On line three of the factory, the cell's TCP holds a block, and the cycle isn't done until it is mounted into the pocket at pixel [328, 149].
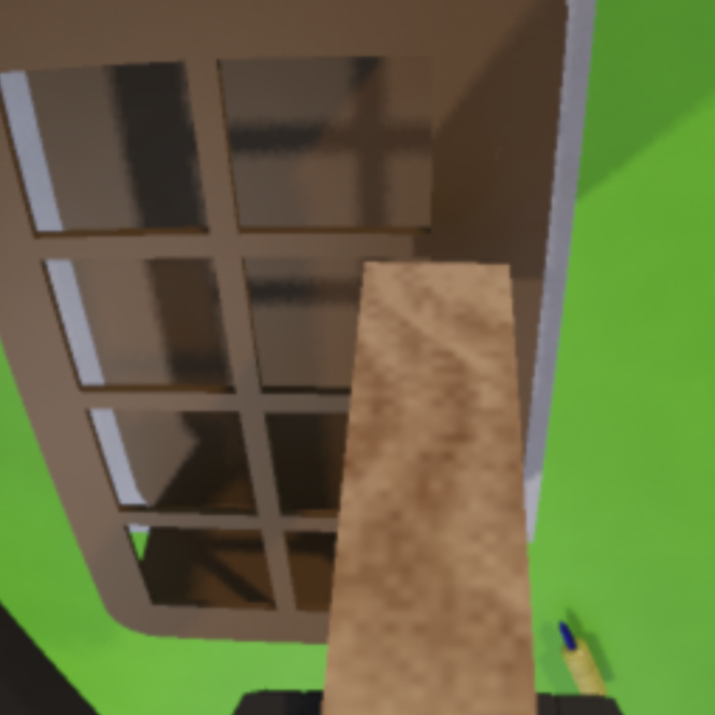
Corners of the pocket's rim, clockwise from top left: (216, 59), (432, 56), (430, 234), (237, 234)
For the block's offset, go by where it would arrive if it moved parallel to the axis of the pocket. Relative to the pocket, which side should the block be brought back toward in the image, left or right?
Left
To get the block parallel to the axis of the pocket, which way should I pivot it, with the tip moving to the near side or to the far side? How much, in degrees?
Far side, 1 deg
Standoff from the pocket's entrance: 8.8 mm
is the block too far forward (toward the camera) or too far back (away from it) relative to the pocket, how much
too far back, 17.4 mm
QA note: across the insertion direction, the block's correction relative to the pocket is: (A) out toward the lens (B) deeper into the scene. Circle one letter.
A
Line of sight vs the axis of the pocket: 30 deg
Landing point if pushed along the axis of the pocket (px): (436, 275)
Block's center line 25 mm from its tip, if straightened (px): (434, 468)
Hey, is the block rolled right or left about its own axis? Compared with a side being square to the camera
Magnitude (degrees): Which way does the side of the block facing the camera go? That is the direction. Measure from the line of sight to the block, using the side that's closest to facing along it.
0 deg
